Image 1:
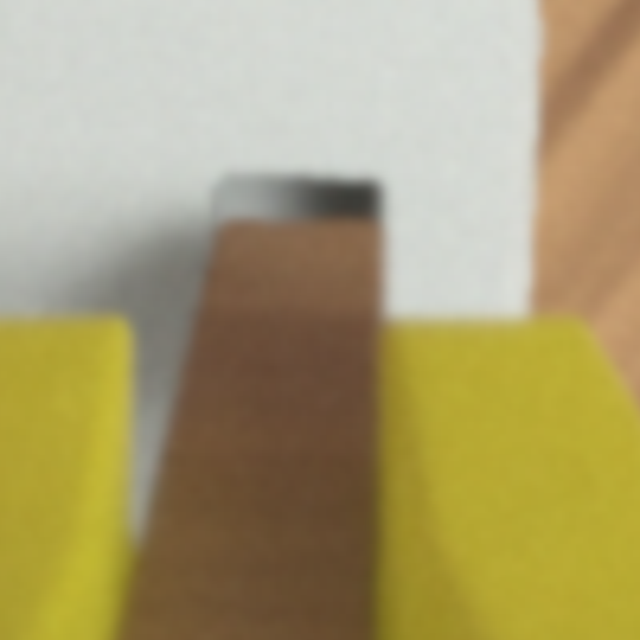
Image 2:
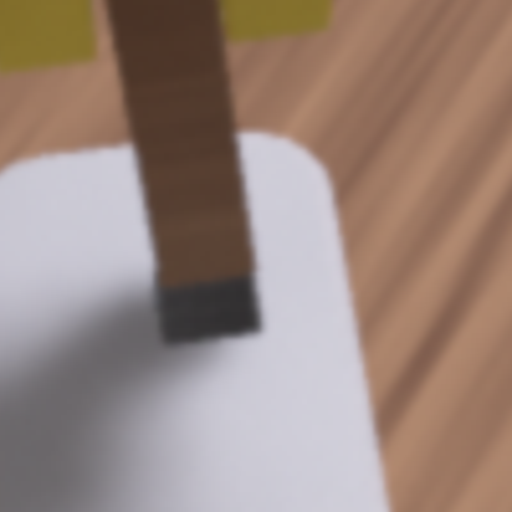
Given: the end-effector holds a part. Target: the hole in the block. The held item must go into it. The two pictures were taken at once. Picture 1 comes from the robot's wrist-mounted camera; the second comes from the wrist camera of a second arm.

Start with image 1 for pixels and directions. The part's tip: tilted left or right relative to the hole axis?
right

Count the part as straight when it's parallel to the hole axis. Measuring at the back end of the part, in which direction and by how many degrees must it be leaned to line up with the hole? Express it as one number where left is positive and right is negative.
-3°

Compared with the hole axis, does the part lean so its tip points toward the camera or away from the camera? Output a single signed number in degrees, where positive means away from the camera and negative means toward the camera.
0

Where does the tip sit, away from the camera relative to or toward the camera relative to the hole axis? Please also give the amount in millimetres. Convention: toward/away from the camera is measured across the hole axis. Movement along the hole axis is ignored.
away, 0.1 mm

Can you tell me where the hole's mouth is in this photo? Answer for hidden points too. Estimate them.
(297, 259)

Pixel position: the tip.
(301, 301)

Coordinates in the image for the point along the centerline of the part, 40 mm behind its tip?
(267, 567)

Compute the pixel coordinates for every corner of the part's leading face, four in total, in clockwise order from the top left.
(216, 218), (386, 220), (384, 383), (216, 381)

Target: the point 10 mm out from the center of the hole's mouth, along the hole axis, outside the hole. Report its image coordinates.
(300, 308)

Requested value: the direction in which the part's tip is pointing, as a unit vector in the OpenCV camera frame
[0.05, -0.28, 0.96]

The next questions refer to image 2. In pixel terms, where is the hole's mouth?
(207, 299)

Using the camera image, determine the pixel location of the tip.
(202, 242)

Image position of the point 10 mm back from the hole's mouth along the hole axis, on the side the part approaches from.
(201, 231)

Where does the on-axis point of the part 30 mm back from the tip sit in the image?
(165, 18)

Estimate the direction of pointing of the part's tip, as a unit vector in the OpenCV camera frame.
[0.13, 0.61, 0.78]

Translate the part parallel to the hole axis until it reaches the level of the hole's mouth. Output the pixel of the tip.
(207, 299)

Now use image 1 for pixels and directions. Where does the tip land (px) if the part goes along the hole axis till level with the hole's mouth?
(298, 260)

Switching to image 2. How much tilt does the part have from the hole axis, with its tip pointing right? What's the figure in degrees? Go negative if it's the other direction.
+3

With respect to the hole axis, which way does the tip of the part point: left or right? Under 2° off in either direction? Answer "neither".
right
